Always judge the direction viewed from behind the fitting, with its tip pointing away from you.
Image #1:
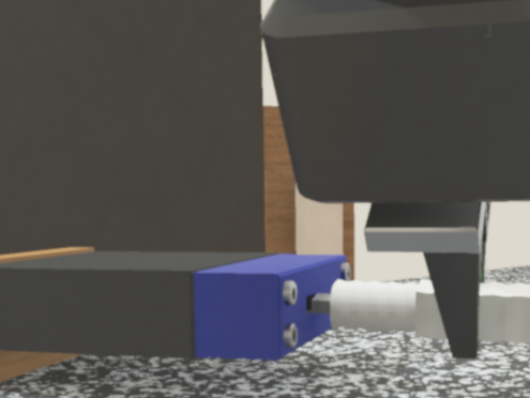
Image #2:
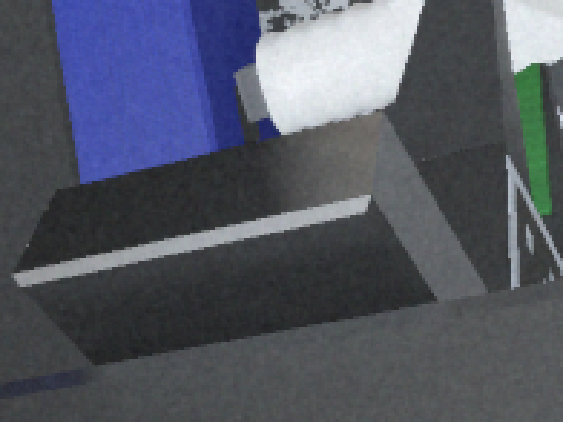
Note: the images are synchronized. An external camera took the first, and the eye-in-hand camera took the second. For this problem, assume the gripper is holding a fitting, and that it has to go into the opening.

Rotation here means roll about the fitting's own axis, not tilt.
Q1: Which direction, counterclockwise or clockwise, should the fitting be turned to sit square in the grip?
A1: counterclockwise
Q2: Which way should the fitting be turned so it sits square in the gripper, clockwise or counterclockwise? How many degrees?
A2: counterclockwise, 30°
